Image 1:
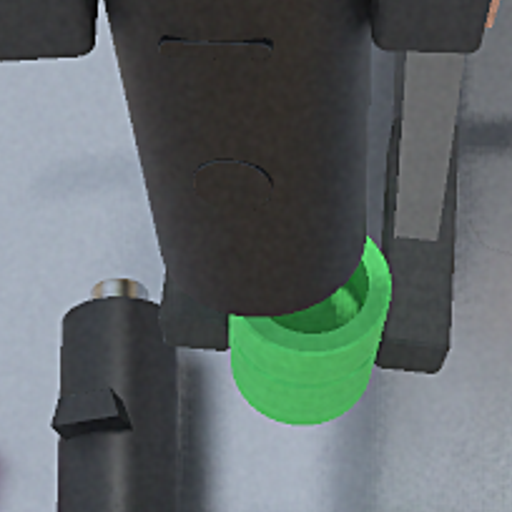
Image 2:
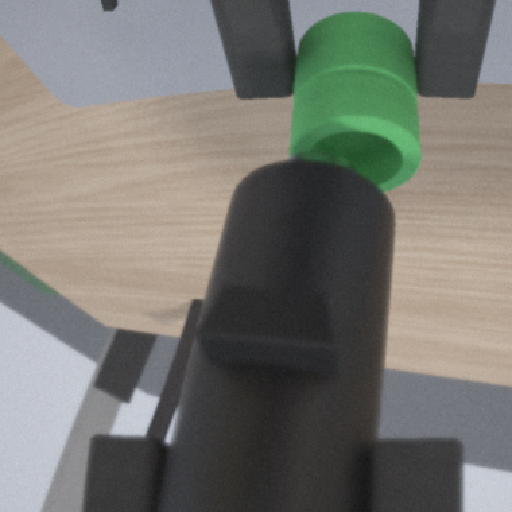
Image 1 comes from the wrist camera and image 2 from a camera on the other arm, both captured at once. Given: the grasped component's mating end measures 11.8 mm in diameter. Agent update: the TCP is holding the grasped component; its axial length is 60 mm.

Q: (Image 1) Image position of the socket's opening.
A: [310, 280]

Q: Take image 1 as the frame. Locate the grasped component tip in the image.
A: [266, 272]

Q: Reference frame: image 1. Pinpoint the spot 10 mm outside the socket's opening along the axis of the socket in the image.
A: [315, 237]

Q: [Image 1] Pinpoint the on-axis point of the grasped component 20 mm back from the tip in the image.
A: [254, 152]

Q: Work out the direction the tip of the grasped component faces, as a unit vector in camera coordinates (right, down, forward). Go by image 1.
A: [0.10, 0.40, 0.91]

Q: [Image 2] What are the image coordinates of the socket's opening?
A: [355, 161]

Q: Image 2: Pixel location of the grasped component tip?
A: [319, 178]

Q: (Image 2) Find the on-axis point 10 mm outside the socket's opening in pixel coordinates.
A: [354, 221]

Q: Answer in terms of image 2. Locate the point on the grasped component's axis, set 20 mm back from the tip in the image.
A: [298, 299]

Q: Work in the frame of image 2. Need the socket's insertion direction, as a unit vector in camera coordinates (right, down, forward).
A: [0.02, -0.94, 0.33]

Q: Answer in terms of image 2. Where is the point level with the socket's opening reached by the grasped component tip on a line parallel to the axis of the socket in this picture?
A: [320, 165]

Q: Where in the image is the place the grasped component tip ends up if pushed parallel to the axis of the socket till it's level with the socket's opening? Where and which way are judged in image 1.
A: [266, 282]

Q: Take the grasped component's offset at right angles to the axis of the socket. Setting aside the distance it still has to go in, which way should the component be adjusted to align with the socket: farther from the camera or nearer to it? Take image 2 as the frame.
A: Nearer

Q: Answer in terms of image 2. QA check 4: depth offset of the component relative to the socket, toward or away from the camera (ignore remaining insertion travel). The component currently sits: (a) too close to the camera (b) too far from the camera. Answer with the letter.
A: b

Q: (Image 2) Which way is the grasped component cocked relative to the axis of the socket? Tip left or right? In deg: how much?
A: 5 deg right

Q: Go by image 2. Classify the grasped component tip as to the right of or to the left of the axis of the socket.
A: left

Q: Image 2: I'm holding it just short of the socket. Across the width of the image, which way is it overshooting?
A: To the left.

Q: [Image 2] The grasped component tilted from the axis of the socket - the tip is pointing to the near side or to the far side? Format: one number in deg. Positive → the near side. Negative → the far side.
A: -7

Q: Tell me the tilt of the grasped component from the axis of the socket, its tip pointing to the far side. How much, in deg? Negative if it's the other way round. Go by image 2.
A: 7

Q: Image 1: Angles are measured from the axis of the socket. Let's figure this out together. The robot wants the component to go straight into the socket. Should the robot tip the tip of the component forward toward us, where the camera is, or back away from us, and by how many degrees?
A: Back away from us, 8 degrees.

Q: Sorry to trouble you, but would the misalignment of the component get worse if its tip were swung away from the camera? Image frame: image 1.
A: No

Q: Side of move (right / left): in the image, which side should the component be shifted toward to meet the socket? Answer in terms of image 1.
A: Right
